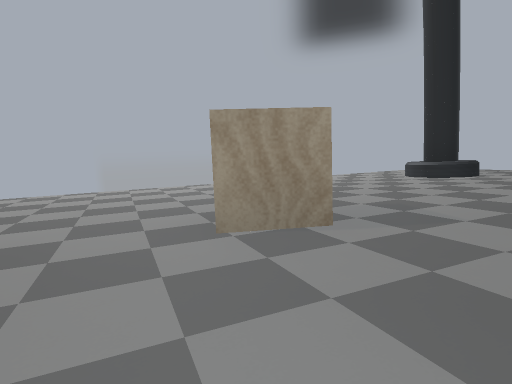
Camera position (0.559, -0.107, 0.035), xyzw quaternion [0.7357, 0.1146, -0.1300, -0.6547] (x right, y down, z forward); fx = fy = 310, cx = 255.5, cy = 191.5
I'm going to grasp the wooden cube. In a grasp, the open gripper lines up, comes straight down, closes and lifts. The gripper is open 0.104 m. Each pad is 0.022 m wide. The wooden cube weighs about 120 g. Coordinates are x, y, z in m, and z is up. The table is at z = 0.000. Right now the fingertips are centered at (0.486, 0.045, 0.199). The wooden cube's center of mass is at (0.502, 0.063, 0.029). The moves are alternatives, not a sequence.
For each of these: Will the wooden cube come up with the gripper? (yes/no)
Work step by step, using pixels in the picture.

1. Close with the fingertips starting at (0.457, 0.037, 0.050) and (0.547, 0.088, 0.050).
Open fingertips: (168, 135) and (348, 130)
Their height above the table: 0.050 m
Way in: clear.
The fingers overlap it by 0.009 m from their tips.
Width at the pads: 0.058 m
Once gripped, the pads press on it head-on.
Weight: about 120 g
Center of mass: (264, 168), 0.000 m horizontally from the middle of where it's gripped
The pads can hold that.
Answer: yes

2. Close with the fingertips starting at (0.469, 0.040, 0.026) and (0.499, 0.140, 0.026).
Open fingertips: (194, 178) and (290, 168)
Their height above the table: 0.026 m
Way in: clear.
The fingers overlap it by 0.033 m from their tips.
They meet a corner or a slope.
That's too steep for friction to hold.
Answer: no

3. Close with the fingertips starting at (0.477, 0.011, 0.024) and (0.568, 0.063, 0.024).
Open fingertips: (176, 186) and (387, 174)
Their height above the table: 0.024 m
Way in: clear.
The fingers overlap it by 0.034 m from their tips.
Width at the pads: 0.058 m
Once gripped, the pads press on it head-on.
Weight: about 120 g
Center of mass: (264, 168), 0.028 m horizontally from the middle of where it's gripped
The pads can hold that.
Answer: yes

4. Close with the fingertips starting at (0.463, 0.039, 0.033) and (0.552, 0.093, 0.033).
Open fingertips: (182, 165) and (357, 158)
Their height above the table: 0.033 m
Way in: clear.
The fingers overlap it by 0.026 m from their tips.
Width at the pads: 0.058 m
Once gripped, the pads press on it head-on.
Weight: about 120 g
Center of mass: (264, 168), 0.001 m horizontally from the middle of where it's gripped
The pads can hold that.
Answer: yes

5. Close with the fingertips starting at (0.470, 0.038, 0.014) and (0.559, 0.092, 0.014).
Open fingertips: (195, 200) and (369, 189)
Their height above the table: 0.014 m
Way in: clear.
The fingers overlap it by 0.045 m from their tips.
Width at the pads: 0.058 m
Once gripped, the pads press on it head-on.
Weight: about 120 g
Center of mass: (264, 168), 0.004 m horizontally from the middle of where it's gripped
The pads can hold that.
Answer: yes
